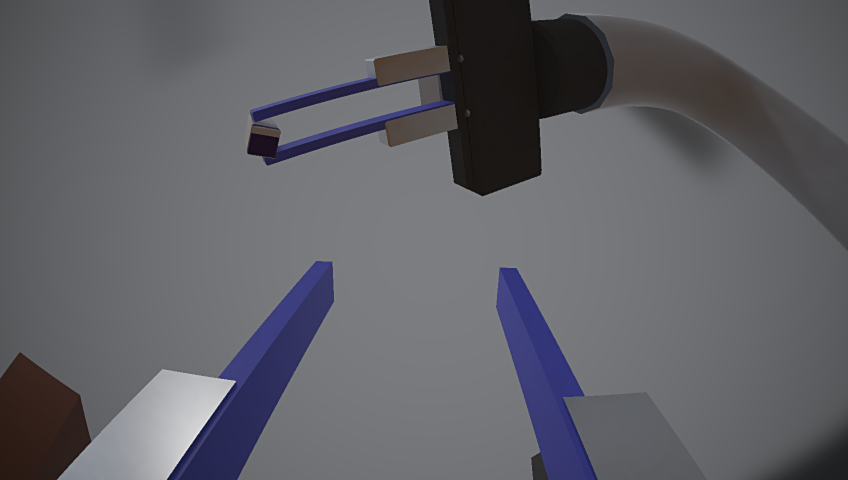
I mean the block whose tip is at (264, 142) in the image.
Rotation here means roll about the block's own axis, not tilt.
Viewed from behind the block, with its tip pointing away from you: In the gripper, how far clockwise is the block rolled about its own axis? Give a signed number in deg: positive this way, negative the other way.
-27
